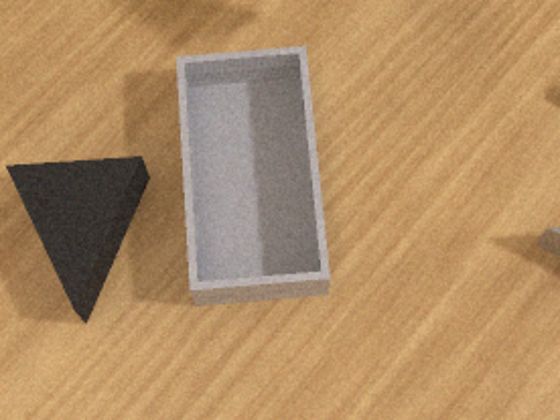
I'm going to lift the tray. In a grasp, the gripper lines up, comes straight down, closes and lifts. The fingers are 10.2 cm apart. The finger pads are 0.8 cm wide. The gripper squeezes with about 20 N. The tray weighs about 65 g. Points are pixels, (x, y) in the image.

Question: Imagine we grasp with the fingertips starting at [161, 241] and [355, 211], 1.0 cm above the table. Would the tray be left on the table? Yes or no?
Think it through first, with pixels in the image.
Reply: Way in: clear.
The fingers overlap it by 2.4 cm from their tips.
Width at the pads: 6.8 cm
Once gripped, the pads press on it head-on.
Weight: about 65 g
Center of mass: [251, 177], 2.7 cm horizontally from the middle of where it's gripped
The pads can hold that.
Answer: No
